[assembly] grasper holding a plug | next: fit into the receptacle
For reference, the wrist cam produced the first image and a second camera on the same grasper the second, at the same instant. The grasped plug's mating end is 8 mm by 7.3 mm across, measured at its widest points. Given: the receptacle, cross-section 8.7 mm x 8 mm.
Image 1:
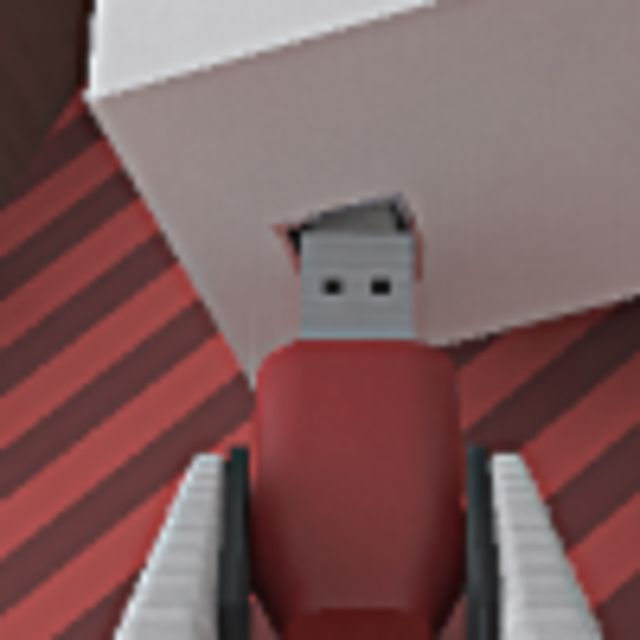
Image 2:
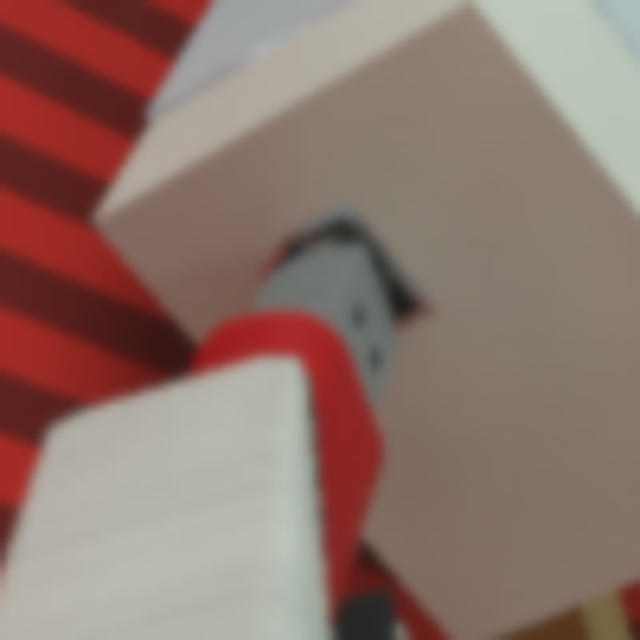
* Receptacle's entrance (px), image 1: (357, 249)
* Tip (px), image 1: (356, 268)
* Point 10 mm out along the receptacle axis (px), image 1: (360, 350)
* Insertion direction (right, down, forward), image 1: [-0.02, -0.62, 0.78]
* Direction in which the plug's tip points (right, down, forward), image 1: [0.00, -0.57, 0.82]
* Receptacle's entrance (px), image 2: (340, 285)
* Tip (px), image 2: (332, 300)
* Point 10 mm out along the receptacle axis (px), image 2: (302, 370)
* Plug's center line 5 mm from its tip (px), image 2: (317, 340)
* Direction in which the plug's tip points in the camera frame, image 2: [0.26, -0.52, 0.81]
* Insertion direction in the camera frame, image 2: [0.31, -0.55, 0.78]
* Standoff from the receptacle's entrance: 1.9 mm
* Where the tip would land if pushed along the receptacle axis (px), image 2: (339, 284)
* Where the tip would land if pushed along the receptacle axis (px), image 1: (356, 249)
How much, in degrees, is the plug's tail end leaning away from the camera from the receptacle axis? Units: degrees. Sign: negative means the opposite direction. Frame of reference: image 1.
-3.6
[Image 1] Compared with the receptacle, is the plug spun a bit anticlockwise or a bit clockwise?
clockwise
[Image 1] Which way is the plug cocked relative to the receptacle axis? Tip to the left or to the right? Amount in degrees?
Right, 1.1°
